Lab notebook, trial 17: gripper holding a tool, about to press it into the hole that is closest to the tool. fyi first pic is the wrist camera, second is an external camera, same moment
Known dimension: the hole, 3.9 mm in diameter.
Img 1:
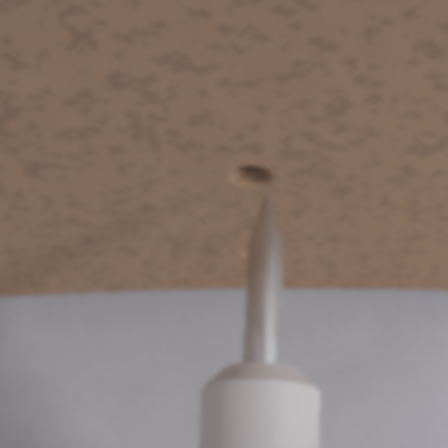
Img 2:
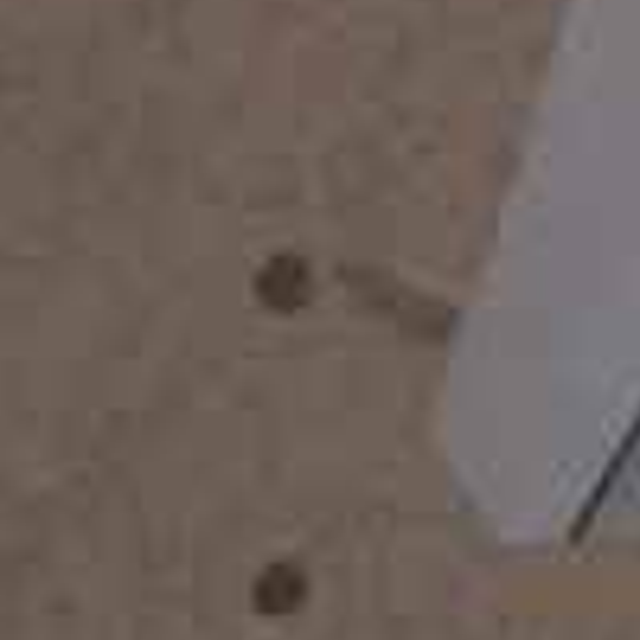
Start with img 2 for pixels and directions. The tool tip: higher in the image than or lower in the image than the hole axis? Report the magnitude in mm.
2.2 mm higher

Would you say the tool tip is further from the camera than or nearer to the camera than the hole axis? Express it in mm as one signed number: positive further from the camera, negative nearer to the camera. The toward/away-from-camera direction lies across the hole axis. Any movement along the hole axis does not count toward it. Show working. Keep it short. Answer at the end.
Img 2: leading end at (336, 267), hole at (285, 286)
Img 1: leading end at (268, 194), hole at (251, 176)
Let g be the gap along the axis, d the offset away from img 2's camera, and s the offset downward in img 2
s ≈ -2.2 mm
In img 2 it looks 2.5 mm out along the axis: 0.59 g + 0.8 d = 2.5
In img 1 it looks 1.8 mm out along the axis: 0.88 g + 0.17 d + 0.44 s = 1.8
Solving: g = 3.0 mm, d = 0.9 mm
=> +0.9
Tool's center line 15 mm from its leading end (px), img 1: (262, 337)
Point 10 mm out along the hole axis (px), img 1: (249, 265)
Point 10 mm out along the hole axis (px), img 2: (377, 321)
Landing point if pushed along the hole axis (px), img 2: (309, 258)
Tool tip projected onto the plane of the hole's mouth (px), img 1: (268, 169)

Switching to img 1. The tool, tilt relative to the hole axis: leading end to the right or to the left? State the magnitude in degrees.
1° right

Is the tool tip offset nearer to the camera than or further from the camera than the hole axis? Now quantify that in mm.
1.7 mm nearer
